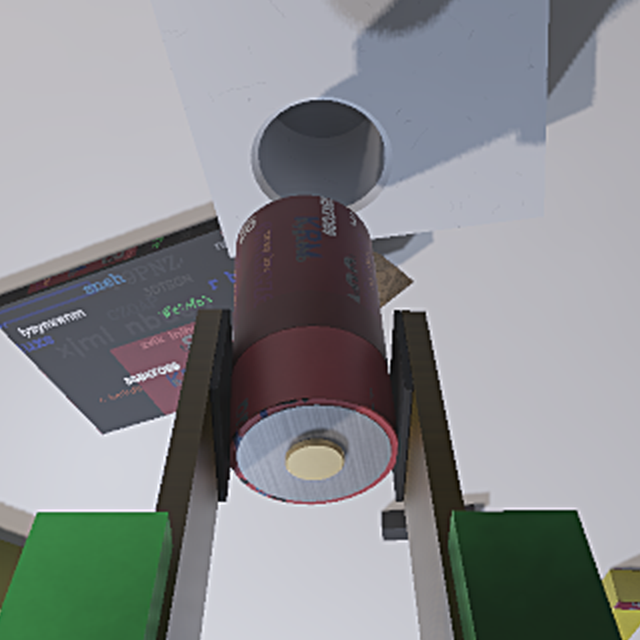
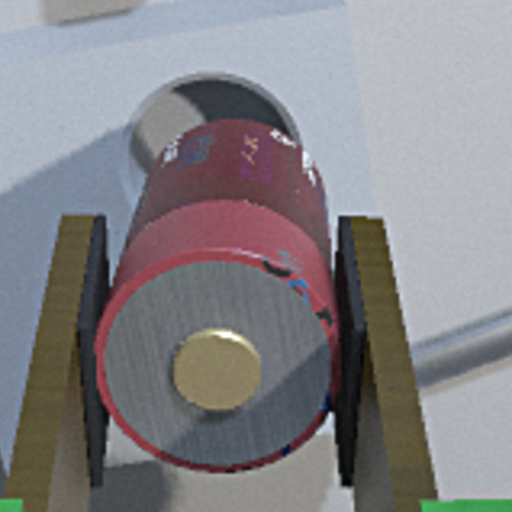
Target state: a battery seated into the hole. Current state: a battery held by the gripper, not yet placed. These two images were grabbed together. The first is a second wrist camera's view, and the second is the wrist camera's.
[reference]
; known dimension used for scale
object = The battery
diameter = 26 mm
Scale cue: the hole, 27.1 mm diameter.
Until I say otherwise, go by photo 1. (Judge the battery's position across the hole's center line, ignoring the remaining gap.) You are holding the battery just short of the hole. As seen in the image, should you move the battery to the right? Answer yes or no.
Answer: Yes
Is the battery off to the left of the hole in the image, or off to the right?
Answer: It's off to the left.
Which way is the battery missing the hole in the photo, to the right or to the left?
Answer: It's missing it to the left.
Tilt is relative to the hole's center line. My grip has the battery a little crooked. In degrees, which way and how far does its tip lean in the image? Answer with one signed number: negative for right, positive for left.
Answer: 2°
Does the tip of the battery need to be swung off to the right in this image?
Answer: Yes.
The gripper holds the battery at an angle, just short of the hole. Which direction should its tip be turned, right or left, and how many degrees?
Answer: Right, 2 degrees
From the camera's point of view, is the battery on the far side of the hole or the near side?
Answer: The far side
